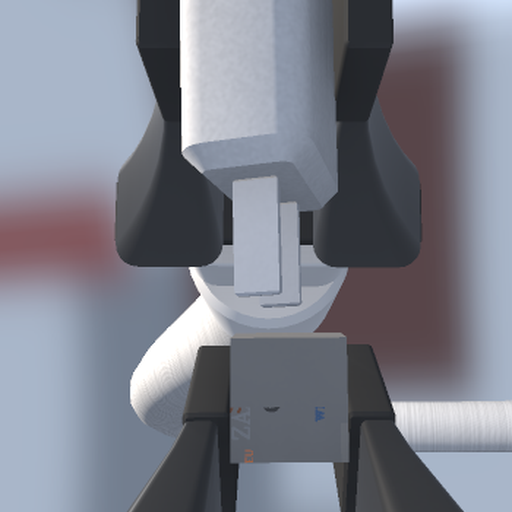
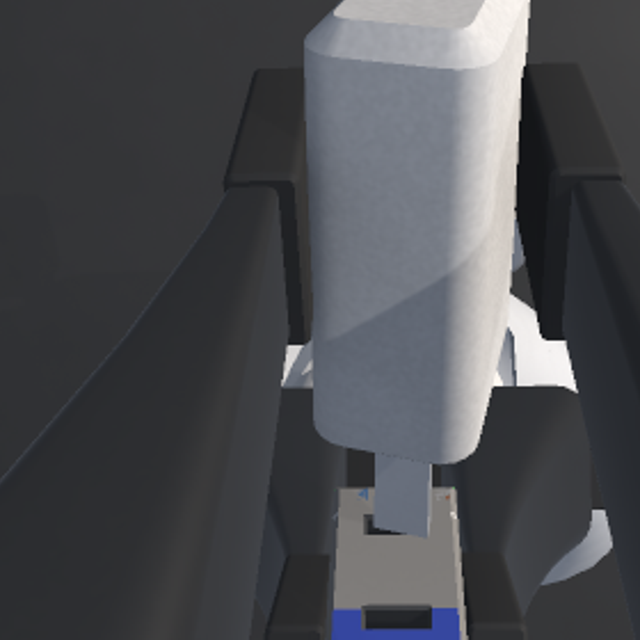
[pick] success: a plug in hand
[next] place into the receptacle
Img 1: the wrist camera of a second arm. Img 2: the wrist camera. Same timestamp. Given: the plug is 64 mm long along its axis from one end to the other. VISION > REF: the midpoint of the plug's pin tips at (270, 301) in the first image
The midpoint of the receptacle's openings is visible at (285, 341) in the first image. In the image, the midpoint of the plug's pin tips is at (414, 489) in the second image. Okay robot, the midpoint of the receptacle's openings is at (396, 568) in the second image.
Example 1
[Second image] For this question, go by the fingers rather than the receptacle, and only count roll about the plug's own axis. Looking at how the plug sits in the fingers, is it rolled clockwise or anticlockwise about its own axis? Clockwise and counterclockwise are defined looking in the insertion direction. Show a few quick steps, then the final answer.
Across its tip, its midline runs from (389, 484) to (439, 495)
Square in the fingers, that would run from (388, 489) to (440, 490)
So it's rolled about 15° clockwise
Final answer: clockwise

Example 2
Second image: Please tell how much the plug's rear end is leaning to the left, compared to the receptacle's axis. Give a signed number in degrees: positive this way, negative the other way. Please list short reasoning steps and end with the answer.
Tip at (414, 489)
50 mm back along its center line: (424, 116)
If it were straight, that would be at (417, 122)
The difference has a component of 7.2 px to the right
At about 9.89 px/mm, that's 7.2 / 9.89 = 0.7 mm
Its rear end leans asin(0.7 / 50) = 1° that way, so its tip points to the left
Final answer: -1

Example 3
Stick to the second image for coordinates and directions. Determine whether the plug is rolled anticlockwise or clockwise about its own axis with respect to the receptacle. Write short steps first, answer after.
Across its tip, its midline runs from (389, 484) to (439, 495)
Matched to the receptacle, that would run from (388, 489) to (440, 490)
So it's rolled about 15° clockwise
Final answer: clockwise

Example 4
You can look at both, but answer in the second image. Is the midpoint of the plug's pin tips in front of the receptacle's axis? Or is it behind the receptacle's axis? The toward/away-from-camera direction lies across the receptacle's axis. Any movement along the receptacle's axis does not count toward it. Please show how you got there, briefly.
The second image: tip at (414, 489), receptacle at (396, 568)
The first image: tip at (270, 301), receptacle at (285, 341)
Let g be the gap along the axis, d the offset away from the second image's camera, and s the offset to the right in the second image
s ≈ 2.2 mm
In the second image it looks 8.6 mm out along the axis: 0.64 g + 0.77 d - 0.01 s = 8.6
In the first image it looks 5.8 mm out along the axis: 0.99 g + 0.1 d = 5.8
Solving: g = 5.2 mm, d = 6.9 mm
Final answer: behind

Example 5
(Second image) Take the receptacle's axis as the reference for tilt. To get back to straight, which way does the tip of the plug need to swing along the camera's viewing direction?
Away from the camera

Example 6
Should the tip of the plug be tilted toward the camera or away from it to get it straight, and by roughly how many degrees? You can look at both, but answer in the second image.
Away from the camera, 2°

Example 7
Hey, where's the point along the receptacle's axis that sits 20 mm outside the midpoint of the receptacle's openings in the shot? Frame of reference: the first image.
(284, 215)

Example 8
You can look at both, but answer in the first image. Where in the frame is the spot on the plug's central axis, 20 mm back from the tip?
(267, 166)

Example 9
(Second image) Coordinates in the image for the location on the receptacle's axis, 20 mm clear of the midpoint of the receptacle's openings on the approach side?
(395, 439)

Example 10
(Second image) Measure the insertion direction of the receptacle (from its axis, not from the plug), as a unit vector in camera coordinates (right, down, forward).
[0.00, 0.91, 0.42]

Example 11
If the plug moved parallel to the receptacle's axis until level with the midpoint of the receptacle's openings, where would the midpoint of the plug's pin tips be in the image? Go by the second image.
(414, 520)

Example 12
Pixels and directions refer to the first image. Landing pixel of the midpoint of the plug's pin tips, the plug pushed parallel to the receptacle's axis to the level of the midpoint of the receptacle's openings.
(270, 336)
